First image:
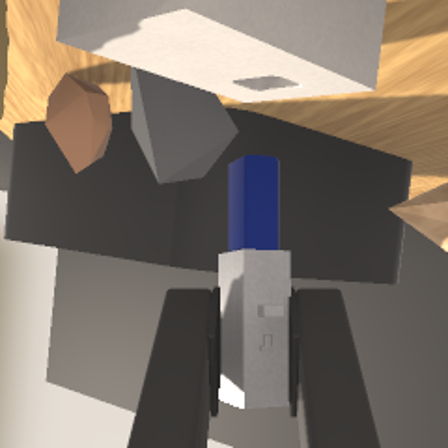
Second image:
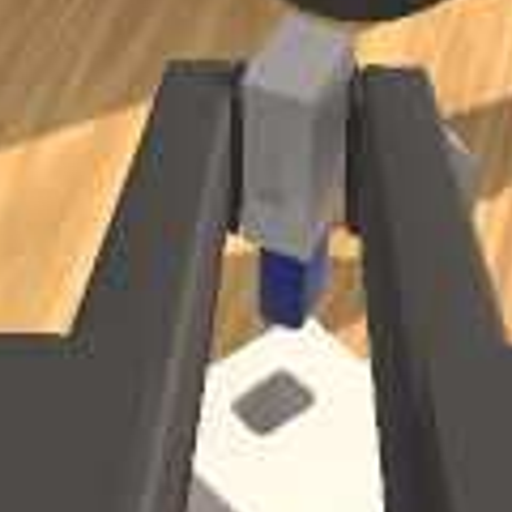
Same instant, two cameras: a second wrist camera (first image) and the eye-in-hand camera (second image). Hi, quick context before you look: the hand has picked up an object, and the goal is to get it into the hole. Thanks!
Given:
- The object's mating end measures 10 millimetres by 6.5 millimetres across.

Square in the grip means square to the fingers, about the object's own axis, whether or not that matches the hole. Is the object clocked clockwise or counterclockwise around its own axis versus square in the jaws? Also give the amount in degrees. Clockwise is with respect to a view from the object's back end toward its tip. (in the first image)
23° clockwise

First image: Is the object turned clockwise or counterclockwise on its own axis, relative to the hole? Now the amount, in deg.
24° counterclockwise

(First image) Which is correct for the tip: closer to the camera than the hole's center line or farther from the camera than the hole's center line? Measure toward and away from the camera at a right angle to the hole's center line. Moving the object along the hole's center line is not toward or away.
Farther

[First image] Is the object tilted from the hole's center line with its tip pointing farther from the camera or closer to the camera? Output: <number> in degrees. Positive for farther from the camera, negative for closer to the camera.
5

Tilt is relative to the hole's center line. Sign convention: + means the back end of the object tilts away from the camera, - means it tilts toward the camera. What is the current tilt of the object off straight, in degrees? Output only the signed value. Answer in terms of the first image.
-5

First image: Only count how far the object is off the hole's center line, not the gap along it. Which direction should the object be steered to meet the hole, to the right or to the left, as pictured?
It should be steered to the right.

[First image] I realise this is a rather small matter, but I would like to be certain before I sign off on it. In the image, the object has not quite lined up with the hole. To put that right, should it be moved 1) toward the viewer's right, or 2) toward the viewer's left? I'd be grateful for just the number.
1

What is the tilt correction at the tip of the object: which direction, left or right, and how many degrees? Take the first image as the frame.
Right, 6°

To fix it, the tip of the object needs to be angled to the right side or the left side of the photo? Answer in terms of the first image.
It needs to be angled to the right side.
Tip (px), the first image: [253, 161]
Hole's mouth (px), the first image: [266, 84]
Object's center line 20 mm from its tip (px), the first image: [253, 273]
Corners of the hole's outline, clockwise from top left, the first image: [229, 81], [276, 75], [305, 86], [258, 91]
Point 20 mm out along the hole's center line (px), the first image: [253, 204]
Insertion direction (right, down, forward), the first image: [0.11, -0.99, -0.07]
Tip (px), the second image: [292, 299]
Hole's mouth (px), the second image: [272, 401]
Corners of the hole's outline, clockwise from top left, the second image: [224, 403], [283, 366], [319, 399], [260, 438]
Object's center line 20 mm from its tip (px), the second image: [295, 195]
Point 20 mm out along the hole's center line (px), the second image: [291, 296]
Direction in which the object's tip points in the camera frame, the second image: [-0.02, 0.73, 0.69]
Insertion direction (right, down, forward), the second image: [-0.13, 0.78, 0.61]
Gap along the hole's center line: 12.0 mm
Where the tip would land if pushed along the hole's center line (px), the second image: [280, 360]
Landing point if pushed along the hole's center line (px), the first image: [260, 93]
